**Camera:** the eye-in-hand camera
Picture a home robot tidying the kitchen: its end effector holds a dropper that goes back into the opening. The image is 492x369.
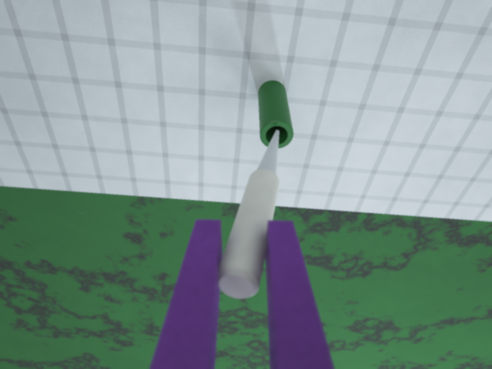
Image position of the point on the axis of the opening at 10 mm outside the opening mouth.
x=278, y=149
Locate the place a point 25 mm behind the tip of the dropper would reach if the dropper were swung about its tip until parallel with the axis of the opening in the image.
x=281, y=170
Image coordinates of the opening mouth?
x=276, y=135
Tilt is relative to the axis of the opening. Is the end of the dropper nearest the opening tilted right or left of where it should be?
right
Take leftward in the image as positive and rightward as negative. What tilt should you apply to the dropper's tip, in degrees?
9°
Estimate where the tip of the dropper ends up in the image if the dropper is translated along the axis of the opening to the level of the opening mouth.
x=277, y=129
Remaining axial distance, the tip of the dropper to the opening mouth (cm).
0.18 cm
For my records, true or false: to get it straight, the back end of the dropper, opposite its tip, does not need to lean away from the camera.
False
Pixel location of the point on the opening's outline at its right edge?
x=287, y=134
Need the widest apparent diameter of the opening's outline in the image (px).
22
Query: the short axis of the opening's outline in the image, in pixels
19
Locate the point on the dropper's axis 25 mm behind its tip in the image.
x=269, y=162
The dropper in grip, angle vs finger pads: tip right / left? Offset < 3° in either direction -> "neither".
right
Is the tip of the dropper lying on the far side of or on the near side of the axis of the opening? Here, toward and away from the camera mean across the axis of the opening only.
near side
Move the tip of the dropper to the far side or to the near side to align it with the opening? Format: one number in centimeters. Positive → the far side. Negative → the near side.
0.30
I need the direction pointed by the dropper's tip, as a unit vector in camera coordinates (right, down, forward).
[0.19, -0.56, 0.81]
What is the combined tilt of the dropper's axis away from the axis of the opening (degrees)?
12
